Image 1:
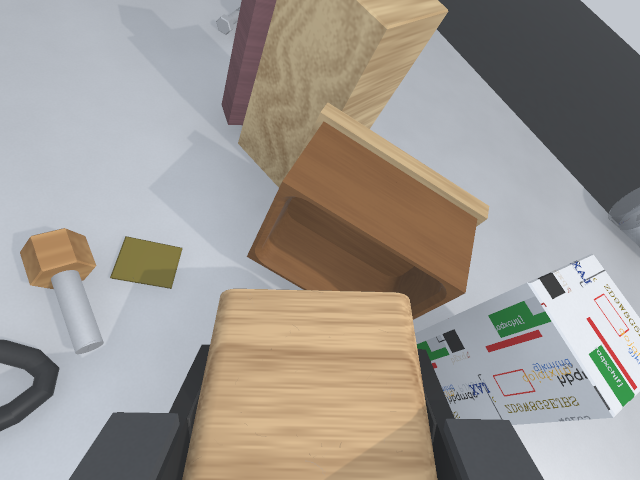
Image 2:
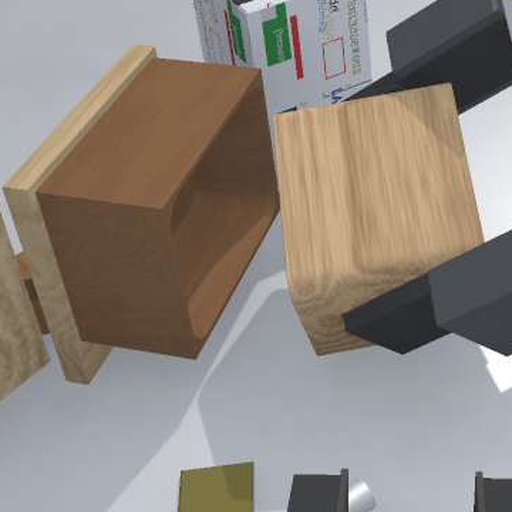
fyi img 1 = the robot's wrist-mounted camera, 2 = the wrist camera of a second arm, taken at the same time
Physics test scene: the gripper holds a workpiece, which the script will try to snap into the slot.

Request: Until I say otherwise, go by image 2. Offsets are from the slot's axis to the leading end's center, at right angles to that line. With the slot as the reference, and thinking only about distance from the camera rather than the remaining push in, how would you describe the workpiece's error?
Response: Further from the camera than the target

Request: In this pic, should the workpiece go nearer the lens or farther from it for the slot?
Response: Nearer

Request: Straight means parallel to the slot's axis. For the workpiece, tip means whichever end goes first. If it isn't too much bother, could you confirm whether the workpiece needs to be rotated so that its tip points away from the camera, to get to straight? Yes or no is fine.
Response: Yes

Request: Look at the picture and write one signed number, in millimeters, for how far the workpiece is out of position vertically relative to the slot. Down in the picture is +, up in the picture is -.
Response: +5 mm

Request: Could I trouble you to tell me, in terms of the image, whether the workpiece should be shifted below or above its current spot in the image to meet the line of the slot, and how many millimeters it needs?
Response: Above, 5 mm

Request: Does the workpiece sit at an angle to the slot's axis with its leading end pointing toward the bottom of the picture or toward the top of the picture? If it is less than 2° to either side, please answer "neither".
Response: down

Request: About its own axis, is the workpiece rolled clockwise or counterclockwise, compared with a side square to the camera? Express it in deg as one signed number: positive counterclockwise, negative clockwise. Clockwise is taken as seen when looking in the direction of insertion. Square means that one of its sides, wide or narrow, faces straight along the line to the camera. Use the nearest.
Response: -31

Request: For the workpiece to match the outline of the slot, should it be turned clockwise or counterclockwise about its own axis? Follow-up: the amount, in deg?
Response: 22° clockwise

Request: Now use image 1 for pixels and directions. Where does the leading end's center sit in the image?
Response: (314, 321)

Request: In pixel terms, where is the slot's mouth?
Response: (341, 272)

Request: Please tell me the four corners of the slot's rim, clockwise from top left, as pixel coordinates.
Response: (289, 194), (448, 291), (379, 329), (256, 257)

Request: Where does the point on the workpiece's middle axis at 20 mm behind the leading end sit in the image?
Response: (313, 381)

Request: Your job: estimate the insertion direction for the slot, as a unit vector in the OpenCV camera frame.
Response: [0.37, -0.72, 0.59]

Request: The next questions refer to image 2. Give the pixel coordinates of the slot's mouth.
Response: (229, 208)

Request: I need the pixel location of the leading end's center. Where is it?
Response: (295, 235)

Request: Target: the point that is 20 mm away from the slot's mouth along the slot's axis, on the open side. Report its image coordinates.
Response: (298, 217)

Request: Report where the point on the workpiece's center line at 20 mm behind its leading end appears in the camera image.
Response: (366, 222)

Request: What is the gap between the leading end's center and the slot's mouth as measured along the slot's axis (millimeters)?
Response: 19

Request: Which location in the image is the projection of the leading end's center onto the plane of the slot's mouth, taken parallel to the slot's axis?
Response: (232, 227)

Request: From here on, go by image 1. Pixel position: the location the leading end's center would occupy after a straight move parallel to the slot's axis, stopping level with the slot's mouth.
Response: (333, 278)

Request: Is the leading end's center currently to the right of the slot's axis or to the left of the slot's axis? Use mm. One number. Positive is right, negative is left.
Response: -2

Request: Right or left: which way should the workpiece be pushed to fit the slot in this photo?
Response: It should be pushed to the right.
